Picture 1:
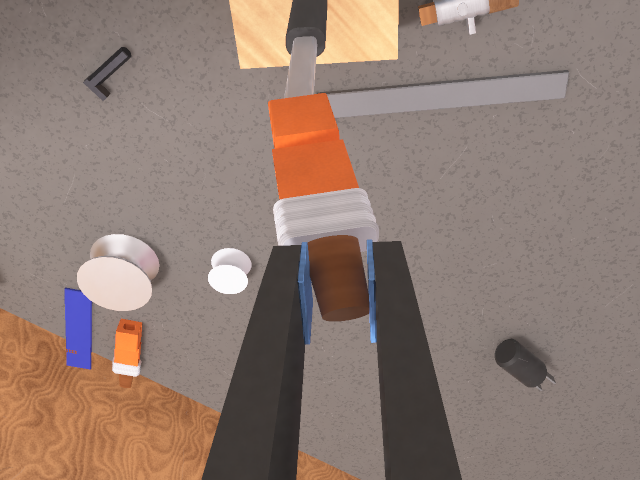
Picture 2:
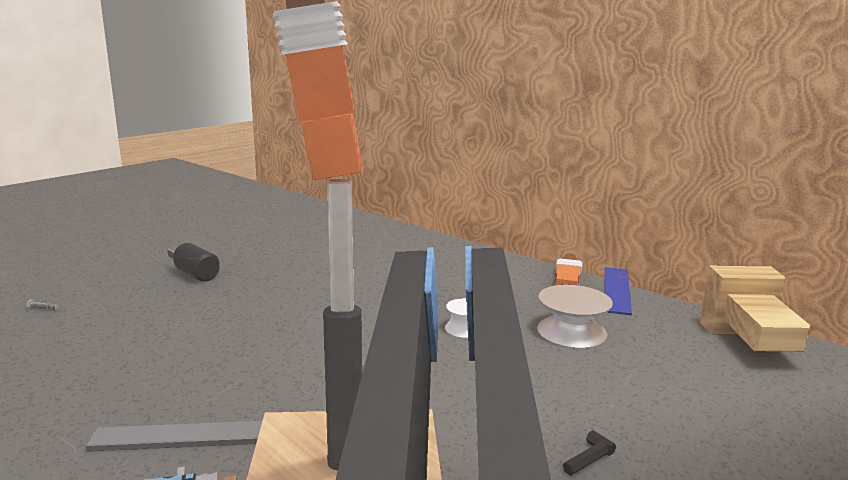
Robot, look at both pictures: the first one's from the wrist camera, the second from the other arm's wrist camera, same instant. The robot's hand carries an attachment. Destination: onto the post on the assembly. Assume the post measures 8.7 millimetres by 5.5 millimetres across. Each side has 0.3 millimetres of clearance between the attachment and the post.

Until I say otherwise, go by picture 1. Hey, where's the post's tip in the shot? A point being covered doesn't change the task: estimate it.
[297, 108]

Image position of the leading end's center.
[299, 117]

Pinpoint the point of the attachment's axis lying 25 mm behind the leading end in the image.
[310, 164]

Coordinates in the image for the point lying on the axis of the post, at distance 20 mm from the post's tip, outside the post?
[293, 142]

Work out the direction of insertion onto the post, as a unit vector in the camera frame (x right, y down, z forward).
[0.03, -0.62, 0.78]

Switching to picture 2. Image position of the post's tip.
[339, 180]

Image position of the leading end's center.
[338, 172]

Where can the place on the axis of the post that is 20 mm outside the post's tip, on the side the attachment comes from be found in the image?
[338, 124]

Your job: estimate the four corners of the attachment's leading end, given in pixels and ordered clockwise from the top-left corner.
[316, 172], [362, 165], [361, 172], [312, 180]

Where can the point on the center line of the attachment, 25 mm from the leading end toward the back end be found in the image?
[324, 102]

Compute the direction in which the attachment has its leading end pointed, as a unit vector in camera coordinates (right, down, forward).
[0.15, 0.94, 0.29]

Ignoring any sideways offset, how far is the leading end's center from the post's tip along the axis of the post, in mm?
2 mm

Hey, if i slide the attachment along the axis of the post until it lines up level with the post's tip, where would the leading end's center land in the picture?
[338, 179]

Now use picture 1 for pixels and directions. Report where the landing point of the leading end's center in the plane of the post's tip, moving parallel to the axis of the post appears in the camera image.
[299, 114]

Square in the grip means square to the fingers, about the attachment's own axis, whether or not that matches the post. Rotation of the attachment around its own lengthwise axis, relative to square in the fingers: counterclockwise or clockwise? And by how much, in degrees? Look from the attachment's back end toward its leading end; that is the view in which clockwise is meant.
0°

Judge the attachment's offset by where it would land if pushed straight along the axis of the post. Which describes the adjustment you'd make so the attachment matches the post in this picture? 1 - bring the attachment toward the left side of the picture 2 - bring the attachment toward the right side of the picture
1

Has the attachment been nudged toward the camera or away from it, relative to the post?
Away from it

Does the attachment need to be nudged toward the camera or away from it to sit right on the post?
Toward it

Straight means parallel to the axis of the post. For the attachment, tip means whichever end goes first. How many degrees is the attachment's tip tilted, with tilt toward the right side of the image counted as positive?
-10°

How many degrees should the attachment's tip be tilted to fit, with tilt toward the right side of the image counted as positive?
10°

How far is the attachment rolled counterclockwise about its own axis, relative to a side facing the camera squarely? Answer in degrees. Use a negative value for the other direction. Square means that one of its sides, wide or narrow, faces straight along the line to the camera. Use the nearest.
-7

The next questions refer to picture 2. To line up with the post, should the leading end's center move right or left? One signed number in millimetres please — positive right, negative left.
0

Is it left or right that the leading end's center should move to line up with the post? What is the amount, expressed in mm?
0 mm
